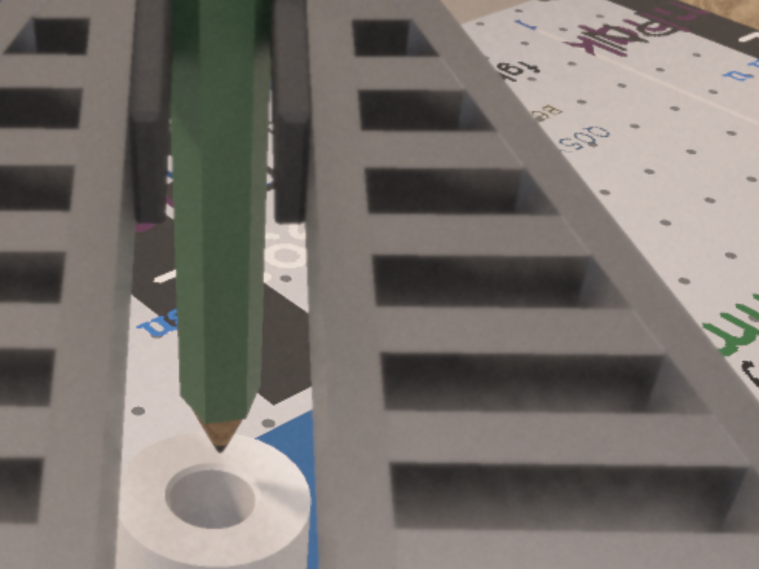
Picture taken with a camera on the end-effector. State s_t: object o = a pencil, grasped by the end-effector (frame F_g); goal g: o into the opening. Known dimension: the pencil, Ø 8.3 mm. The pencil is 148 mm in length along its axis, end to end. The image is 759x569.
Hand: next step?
Tilt the pencil's tail end 20.7° farther from the camera, pivoting on its bottom. Move the pencil 0.7 mm left and 2.8 mm closer to the camera. Then slide it straight in.

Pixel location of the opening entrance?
(212, 495)

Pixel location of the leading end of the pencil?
(220, 449)

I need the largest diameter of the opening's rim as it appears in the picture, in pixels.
86 px

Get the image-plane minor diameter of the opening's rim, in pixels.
59 px

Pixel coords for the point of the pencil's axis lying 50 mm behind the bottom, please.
(220, 136)

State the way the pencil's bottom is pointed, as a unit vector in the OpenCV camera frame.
[0.01, 0.73, 0.68]

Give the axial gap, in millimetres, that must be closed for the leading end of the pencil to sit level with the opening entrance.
3.7 mm

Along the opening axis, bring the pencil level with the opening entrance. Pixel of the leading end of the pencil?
(219, 477)
